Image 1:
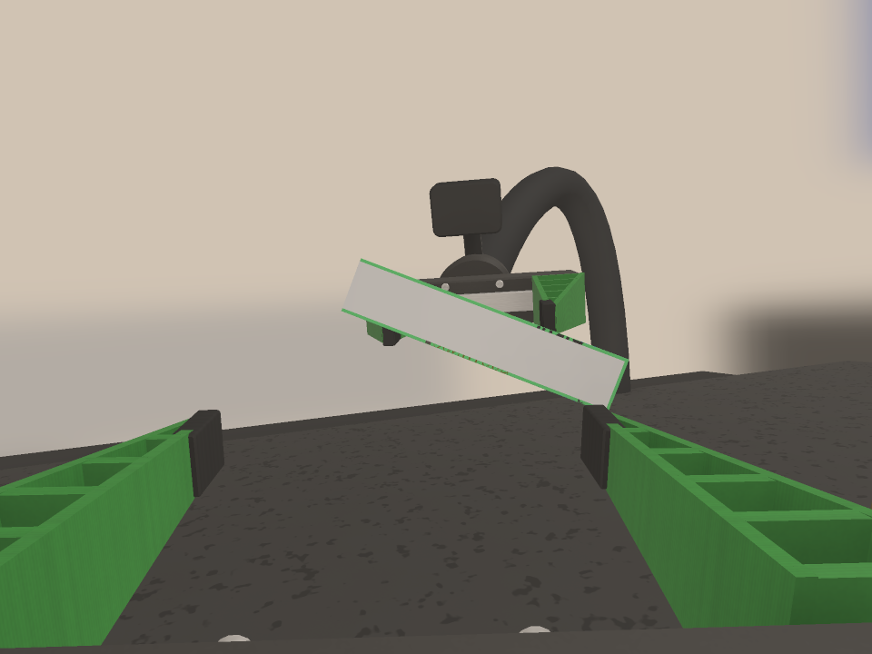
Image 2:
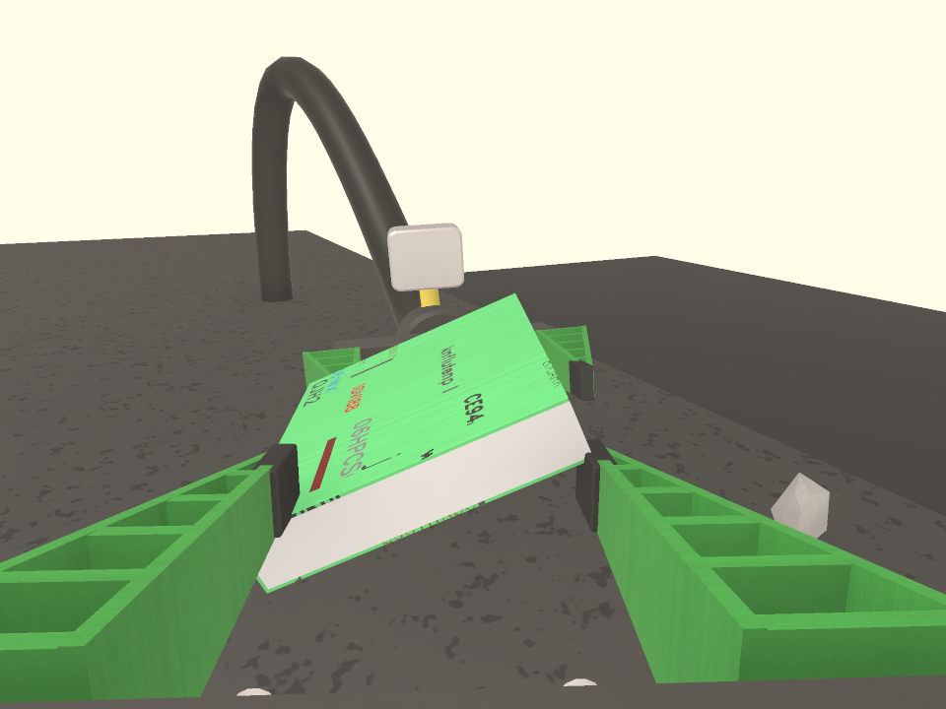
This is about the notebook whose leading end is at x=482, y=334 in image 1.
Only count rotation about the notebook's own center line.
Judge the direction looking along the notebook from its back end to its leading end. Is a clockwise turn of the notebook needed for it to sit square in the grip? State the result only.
Yes
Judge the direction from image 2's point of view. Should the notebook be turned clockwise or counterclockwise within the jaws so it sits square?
Clockwise
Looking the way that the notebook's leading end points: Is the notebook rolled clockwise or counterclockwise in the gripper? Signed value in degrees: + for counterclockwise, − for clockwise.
24.0
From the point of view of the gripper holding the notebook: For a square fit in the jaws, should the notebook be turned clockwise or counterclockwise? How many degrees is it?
Clockwise, 24.0°
